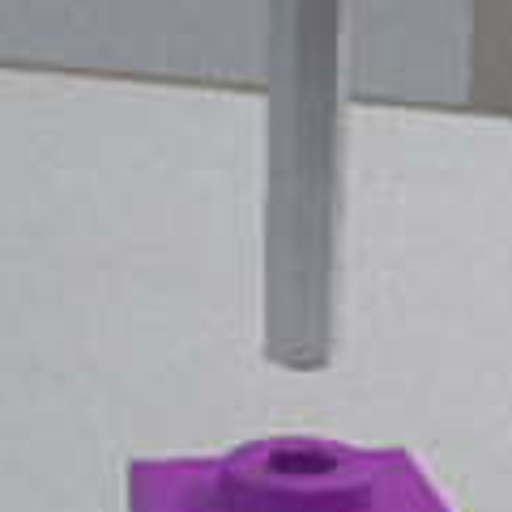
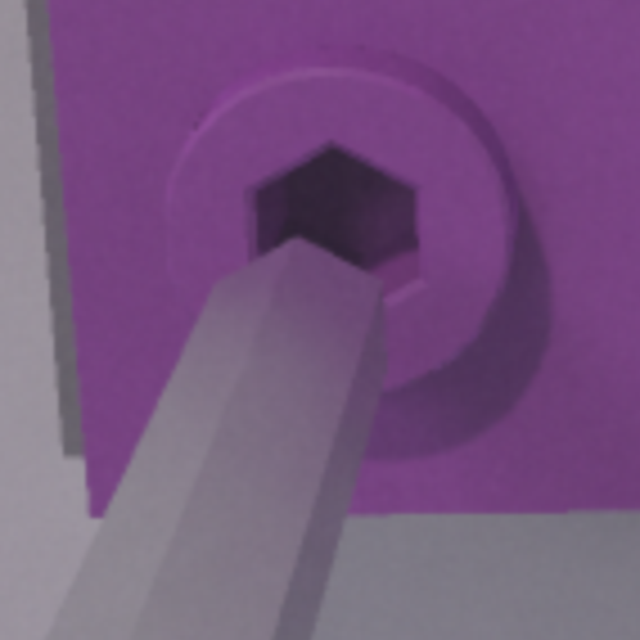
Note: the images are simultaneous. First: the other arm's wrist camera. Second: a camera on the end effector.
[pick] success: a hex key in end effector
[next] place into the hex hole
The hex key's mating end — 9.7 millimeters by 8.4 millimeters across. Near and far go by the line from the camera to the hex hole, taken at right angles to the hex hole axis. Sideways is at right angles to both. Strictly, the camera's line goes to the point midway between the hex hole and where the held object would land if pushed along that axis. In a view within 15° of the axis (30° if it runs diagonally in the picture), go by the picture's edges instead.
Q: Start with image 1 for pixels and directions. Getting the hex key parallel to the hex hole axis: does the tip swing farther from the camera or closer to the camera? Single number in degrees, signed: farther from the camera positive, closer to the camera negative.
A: 0
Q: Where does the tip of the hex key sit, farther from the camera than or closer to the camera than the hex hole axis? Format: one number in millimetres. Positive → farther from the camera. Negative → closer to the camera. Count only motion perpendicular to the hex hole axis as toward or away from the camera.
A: 0
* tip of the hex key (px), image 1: (302, 360)
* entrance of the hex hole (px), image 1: (299, 461)
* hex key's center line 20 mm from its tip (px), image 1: (305, 201)
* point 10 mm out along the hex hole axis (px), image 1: (300, 386)
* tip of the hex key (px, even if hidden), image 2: (303, 322)
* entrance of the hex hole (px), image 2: (336, 237)
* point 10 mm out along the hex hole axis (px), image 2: (312, 301)
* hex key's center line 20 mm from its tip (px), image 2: (242, 486)
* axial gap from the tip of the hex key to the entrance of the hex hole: 13 mm
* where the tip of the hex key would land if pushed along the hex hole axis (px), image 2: (336, 235)
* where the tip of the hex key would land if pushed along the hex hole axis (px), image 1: (300, 461)
